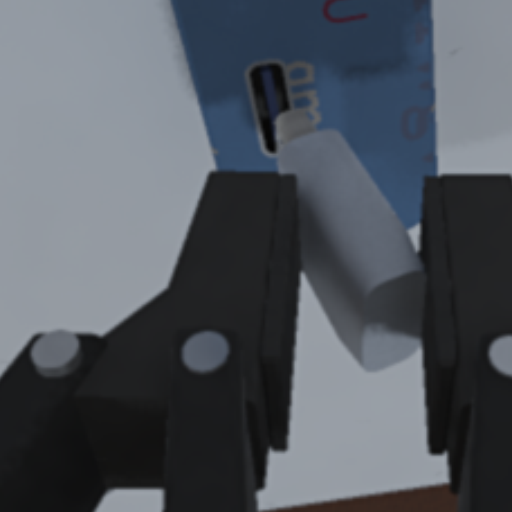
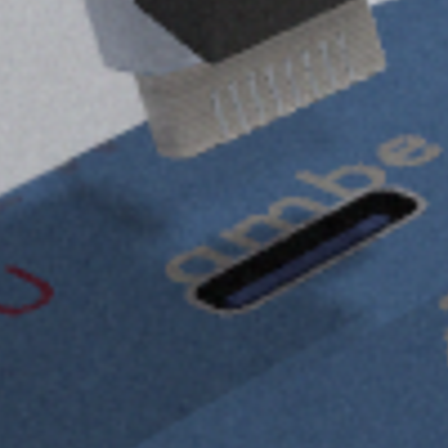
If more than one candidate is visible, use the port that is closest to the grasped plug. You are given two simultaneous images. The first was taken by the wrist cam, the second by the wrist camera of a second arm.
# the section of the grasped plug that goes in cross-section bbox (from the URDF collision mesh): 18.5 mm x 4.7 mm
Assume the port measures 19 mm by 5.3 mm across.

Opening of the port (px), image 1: [273, 110]
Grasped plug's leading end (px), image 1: [292, 156]
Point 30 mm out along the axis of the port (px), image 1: [301, 255]
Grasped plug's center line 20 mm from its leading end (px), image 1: [349, 250]
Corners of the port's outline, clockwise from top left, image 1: [247, 67], [281, 60], [297, 149], [266, 155]
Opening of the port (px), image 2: [307, 249]
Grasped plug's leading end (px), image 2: [274, 110]
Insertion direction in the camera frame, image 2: [0.08, 0.88, 0.46]
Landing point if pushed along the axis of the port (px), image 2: [295, 242]
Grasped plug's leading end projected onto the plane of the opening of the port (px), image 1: [282, 108]
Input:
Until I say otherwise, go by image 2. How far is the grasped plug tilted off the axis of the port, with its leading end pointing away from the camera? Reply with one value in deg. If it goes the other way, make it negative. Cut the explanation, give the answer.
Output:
-12.6
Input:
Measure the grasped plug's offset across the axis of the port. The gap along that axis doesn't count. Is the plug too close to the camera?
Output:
No.
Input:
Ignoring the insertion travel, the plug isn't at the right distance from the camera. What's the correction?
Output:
Bring it closer to the camera.
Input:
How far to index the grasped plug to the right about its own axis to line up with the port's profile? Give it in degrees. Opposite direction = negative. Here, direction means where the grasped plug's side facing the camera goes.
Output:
5.4
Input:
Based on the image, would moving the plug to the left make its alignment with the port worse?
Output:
Yes
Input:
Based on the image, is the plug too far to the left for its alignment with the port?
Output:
Yes
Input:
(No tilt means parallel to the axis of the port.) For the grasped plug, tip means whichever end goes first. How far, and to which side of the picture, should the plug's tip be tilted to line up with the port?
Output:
7.5° to the left
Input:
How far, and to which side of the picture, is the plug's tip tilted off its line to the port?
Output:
7.5° to the right
